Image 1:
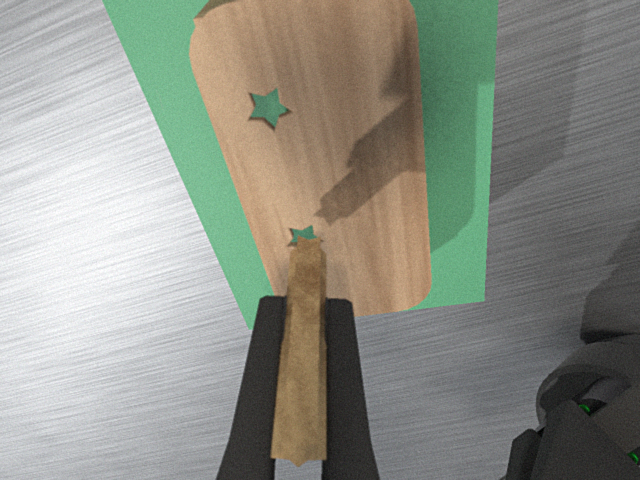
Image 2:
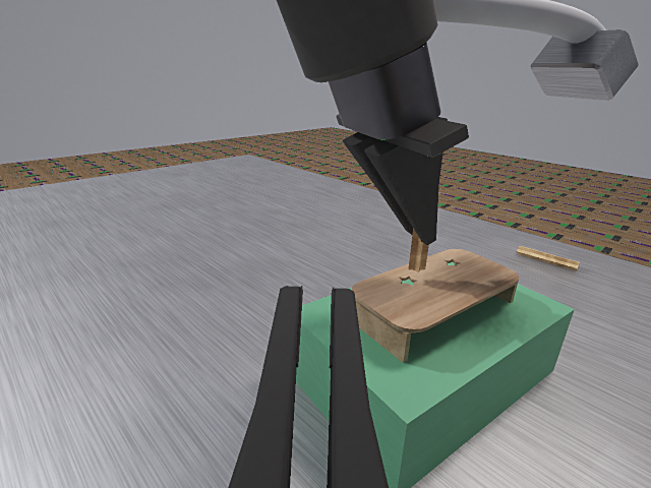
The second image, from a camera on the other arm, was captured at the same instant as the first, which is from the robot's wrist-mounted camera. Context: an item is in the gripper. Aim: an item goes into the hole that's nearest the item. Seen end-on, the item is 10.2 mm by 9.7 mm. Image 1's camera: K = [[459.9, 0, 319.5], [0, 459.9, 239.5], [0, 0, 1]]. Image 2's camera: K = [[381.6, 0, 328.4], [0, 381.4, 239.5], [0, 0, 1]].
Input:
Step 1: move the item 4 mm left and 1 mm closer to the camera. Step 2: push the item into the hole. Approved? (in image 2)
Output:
No. Twist the item 14.3° counterclockwise, as seen from its back end. Then make that move, and guide it straight in.

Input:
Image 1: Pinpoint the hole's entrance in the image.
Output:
[304, 239]

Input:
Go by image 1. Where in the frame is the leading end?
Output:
[308, 248]

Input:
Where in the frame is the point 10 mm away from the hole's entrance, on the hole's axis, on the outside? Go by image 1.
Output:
[303, 261]

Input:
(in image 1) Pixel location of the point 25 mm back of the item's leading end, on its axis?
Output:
[305, 315]

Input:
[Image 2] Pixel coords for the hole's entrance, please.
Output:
[408, 280]

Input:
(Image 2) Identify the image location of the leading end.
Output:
[416, 268]

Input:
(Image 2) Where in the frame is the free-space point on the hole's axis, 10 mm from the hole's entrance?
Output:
[409, 265]

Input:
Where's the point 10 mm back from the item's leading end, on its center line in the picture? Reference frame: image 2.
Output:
[418, 252]

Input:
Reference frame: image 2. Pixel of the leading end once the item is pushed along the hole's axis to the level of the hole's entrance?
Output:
[414, 280]

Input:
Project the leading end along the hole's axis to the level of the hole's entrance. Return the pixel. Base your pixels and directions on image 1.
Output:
[309, 230]

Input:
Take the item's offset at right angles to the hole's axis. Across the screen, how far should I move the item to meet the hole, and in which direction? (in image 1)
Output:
1 mm to the left

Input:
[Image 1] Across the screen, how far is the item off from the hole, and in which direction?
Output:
1 mm to the right
